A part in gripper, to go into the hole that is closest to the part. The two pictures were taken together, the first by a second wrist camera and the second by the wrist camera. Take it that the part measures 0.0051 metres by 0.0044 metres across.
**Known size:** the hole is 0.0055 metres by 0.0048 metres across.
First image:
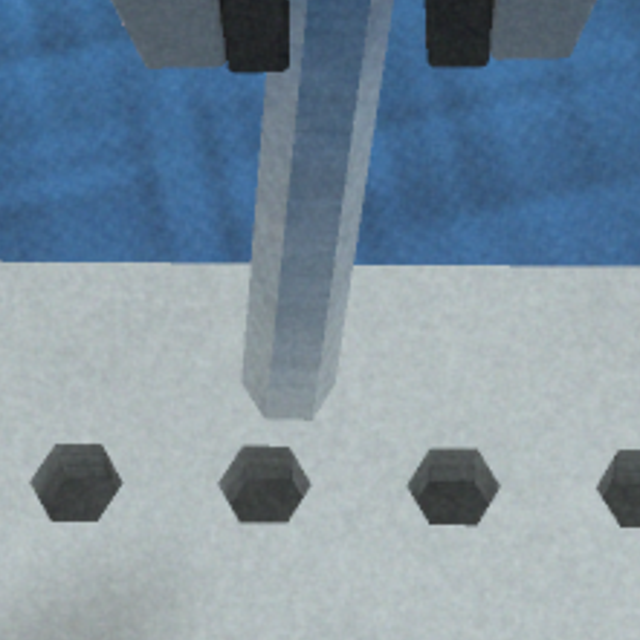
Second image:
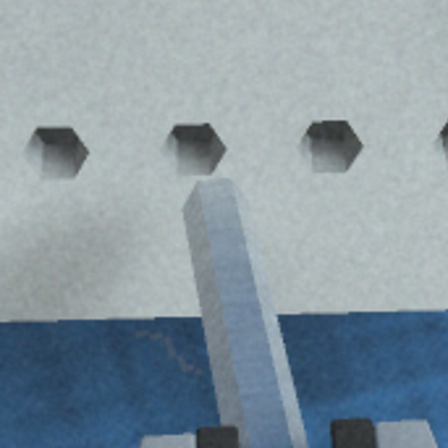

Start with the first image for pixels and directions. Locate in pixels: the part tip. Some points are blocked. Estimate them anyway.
(288, 385)
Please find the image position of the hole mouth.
(264, 484)
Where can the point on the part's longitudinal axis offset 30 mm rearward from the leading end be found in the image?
(321, 98)
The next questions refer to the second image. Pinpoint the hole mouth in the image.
(193, 150)
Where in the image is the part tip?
(215, 204)
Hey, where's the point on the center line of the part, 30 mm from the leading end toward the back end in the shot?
(256, 397)
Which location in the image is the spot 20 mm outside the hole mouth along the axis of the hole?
(193, 279)
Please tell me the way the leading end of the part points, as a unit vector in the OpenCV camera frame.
[-0.15, -0.41, 0.90]
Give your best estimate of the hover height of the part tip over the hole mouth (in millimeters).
11.9 mm
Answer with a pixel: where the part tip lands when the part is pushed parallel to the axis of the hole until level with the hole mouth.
(214, 131)
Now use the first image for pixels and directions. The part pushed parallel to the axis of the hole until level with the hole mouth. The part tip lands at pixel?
(295, 457)
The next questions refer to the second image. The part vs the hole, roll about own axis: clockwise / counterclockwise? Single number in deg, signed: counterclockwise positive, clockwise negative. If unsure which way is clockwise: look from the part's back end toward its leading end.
2
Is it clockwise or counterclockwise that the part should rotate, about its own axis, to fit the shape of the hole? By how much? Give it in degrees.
clockwise, 2 deg
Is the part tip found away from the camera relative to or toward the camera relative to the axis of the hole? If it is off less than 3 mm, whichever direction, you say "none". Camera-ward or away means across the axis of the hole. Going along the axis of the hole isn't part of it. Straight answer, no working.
none
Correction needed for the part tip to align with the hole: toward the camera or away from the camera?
away
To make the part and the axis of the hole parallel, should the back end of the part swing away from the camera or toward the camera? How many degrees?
away, 5 deg
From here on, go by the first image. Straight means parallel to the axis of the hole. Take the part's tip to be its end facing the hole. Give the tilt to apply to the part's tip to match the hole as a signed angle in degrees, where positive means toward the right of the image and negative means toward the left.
+5°
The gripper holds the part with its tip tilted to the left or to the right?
The tip is tilted to the left.
